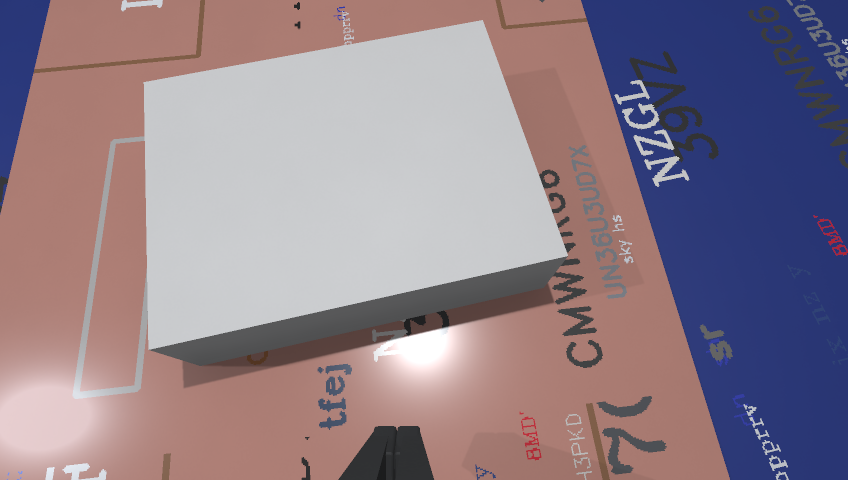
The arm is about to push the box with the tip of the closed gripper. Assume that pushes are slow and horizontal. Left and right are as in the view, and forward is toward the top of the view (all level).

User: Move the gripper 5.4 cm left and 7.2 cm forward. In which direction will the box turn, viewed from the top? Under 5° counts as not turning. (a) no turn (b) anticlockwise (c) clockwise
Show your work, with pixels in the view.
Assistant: The push goes from (397, 445) to (254, 235).
In the view, it goes mostly up.
The center of mass is at (346, 186). Projected to the push's height, it's at (341, 171).
The push's line passes left of the center of mass.
Pushing up, left of the center of mass, turns it clockwise.
Answer: c

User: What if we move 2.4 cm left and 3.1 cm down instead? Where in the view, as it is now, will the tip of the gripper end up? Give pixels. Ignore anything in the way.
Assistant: (339, 444)

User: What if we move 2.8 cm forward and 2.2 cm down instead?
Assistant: (402, 363)

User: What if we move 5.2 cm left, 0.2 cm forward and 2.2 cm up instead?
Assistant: (204, 440)
